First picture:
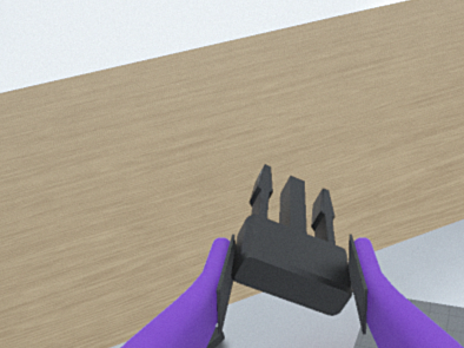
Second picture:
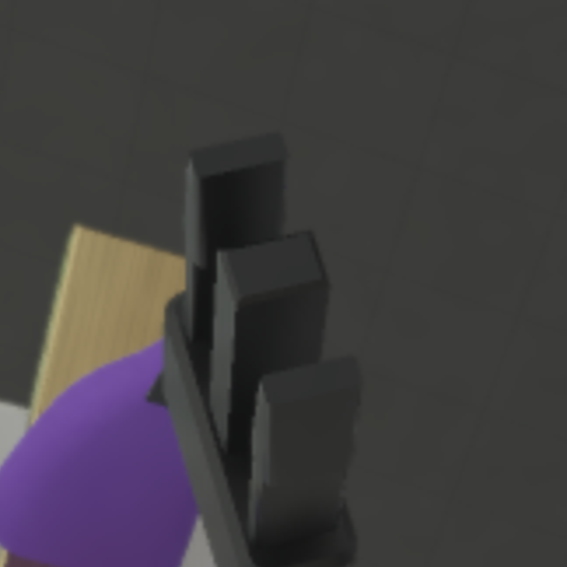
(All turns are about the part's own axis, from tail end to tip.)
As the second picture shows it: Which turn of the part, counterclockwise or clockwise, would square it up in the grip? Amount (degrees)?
Clockwise, 25.5°
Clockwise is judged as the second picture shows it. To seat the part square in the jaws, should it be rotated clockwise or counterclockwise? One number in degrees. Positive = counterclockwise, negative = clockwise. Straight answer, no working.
-25.5
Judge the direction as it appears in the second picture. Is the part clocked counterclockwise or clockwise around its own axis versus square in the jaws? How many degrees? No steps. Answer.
Counterclockwise, 25.5°
